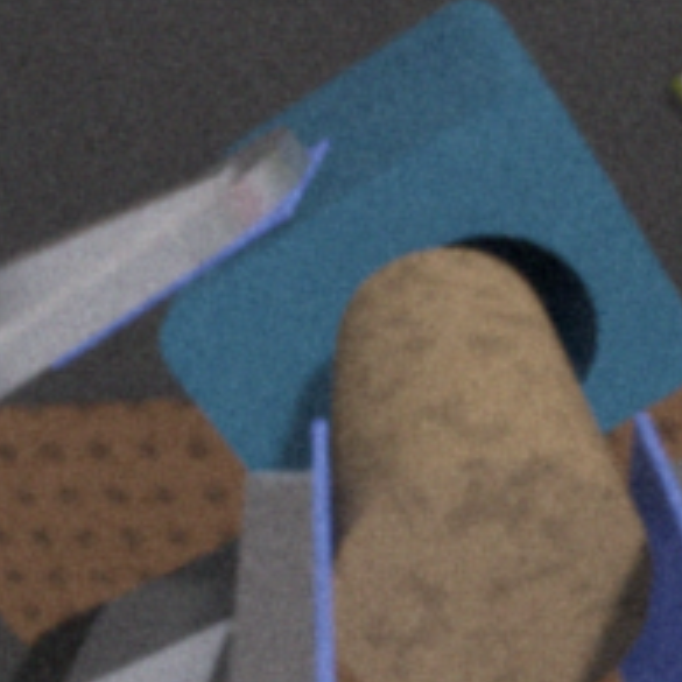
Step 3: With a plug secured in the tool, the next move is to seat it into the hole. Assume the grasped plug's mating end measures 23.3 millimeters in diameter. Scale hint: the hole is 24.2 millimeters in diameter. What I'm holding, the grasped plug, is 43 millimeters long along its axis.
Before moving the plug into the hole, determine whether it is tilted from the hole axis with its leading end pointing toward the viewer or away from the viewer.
toward
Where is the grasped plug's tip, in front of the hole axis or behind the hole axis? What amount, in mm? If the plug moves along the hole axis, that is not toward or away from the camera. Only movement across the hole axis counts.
in front, 5 mm
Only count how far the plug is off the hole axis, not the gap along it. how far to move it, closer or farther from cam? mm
farther, 5 mm
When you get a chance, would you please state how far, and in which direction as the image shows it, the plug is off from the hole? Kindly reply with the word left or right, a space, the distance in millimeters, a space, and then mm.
left 5 mm
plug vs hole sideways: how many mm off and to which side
5 mm, left
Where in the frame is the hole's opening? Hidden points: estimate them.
(490,338)
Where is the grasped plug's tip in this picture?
(441,348)
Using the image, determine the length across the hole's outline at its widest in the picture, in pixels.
218 px
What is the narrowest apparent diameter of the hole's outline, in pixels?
201 px
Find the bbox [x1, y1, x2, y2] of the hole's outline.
[381, 234, 597, 437]
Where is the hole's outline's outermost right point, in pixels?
(597,317)
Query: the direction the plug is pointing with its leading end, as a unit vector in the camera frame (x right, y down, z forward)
[-0.01, -0.44, 0.90]
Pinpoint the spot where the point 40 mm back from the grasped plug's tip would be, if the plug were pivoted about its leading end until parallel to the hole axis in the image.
(471,551)
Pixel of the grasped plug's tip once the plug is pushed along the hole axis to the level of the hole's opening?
(435,305)
